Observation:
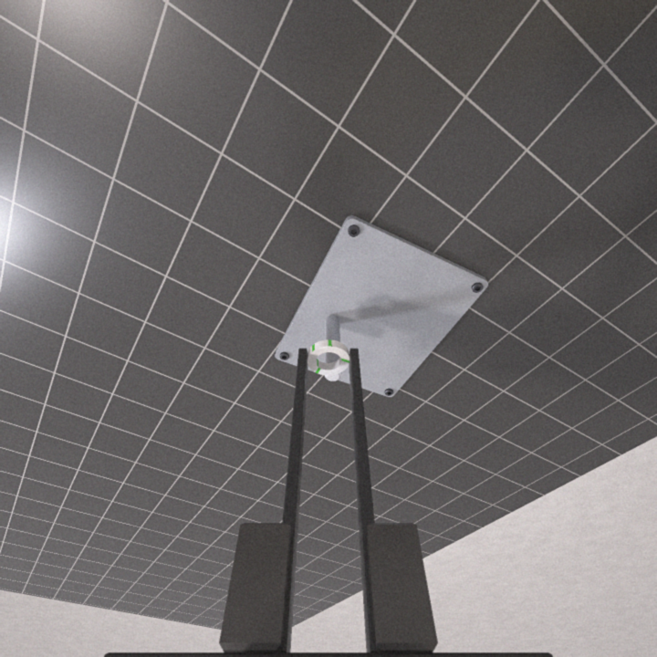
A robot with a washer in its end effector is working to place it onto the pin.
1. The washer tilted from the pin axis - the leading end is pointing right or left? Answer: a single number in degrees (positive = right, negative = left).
-2
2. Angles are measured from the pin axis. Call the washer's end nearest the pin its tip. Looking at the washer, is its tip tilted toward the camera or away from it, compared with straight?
toward
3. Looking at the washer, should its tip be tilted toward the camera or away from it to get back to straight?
away
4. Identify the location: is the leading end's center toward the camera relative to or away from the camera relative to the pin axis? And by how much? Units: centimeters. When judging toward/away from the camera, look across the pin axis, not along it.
Toward, 1.81 cm
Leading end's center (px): (328, 354)
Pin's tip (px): (333, 376)
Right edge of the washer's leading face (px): (349, 353)
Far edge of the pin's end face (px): (333, 381)
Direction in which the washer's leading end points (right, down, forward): [-0.03, -0.67, 0.74]
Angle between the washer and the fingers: 6°
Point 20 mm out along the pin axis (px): (333, 407)
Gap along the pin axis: 0.32 cm
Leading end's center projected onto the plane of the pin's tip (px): (328, 349)
